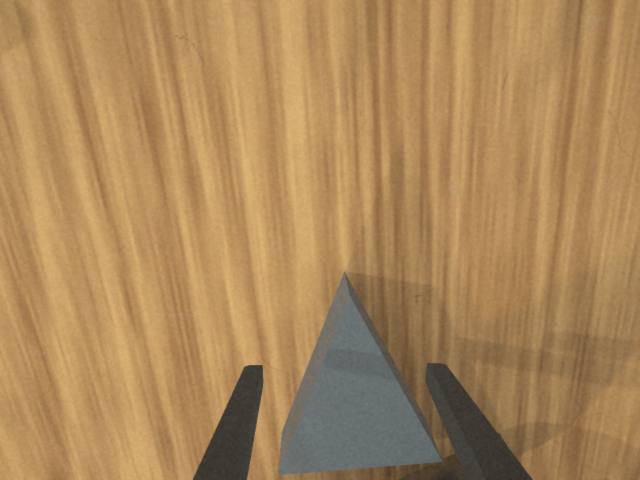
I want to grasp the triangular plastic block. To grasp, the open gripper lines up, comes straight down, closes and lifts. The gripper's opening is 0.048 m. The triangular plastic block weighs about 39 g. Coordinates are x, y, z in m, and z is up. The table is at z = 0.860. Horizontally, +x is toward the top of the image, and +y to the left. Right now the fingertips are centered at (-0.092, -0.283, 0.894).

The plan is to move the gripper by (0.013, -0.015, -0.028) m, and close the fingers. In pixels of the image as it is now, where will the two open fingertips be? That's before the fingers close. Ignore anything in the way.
(312, 291) and (448, 291)

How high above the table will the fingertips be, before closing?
0.006 m

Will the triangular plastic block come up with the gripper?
Yes.
